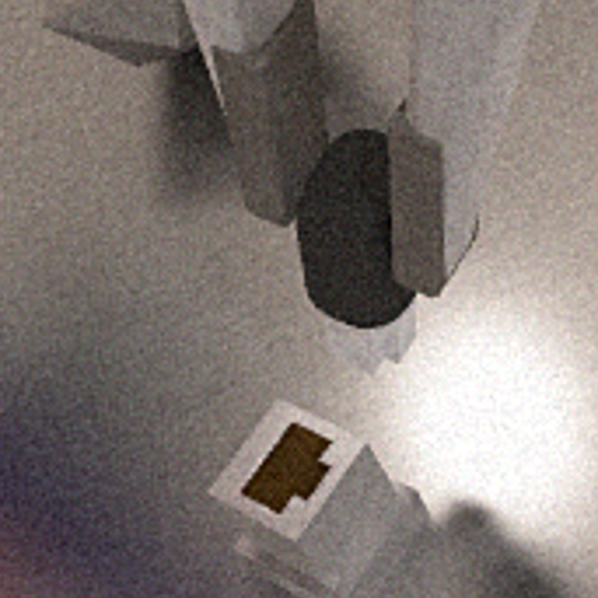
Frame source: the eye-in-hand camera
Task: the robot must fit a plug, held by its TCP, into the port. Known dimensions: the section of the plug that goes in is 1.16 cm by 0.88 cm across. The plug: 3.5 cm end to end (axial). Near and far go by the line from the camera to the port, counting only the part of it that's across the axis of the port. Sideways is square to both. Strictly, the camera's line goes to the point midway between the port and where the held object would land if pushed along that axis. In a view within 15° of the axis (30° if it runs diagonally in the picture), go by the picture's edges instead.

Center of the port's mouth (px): [286, 466]
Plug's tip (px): [372, 334]
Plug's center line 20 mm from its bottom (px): [367, 251]
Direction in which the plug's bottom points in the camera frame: [0.00, 0.47, 0.88]
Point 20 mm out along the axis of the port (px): [229, 387]
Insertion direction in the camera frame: [0.25, 0.53, 0.81]
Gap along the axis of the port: 3.3 mm
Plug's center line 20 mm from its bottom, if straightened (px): [327, 242]
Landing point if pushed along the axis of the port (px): [379, 348]
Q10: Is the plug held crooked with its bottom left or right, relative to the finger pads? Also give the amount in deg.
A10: 0 deg
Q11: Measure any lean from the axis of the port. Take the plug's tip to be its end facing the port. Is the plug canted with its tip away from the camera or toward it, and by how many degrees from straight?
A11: Tip away from the camera, 12°
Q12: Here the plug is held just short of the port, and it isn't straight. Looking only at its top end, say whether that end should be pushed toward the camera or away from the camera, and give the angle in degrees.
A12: Away from the camera, 12°
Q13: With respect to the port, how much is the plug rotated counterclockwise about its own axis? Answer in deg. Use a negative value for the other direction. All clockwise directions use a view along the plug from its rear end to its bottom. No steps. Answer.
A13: 4
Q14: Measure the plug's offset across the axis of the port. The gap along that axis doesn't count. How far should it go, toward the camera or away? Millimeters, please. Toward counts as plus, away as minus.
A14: +9.4 mm
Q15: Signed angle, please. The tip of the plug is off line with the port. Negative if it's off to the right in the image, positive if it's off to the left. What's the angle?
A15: 10°
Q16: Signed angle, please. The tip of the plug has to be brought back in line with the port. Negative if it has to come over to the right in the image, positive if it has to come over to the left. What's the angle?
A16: -10°
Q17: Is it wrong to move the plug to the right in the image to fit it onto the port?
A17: Yes
